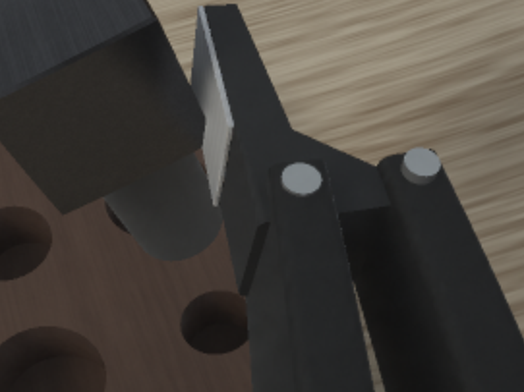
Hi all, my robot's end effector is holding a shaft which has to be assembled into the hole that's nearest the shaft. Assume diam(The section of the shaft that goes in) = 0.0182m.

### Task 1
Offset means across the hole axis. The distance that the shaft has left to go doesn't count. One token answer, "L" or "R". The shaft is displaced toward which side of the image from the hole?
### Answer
L

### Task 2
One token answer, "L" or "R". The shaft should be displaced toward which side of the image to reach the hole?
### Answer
R

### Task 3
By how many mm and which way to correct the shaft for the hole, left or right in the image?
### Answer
4.2 mm right

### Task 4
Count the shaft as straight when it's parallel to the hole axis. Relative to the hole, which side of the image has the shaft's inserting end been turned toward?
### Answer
Right

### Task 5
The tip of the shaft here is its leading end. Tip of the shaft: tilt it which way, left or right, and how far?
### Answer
11° to the left

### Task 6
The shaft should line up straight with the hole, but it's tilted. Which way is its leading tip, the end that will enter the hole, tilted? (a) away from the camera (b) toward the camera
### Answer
a

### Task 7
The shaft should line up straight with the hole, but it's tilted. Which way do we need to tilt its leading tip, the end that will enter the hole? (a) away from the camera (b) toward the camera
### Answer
b
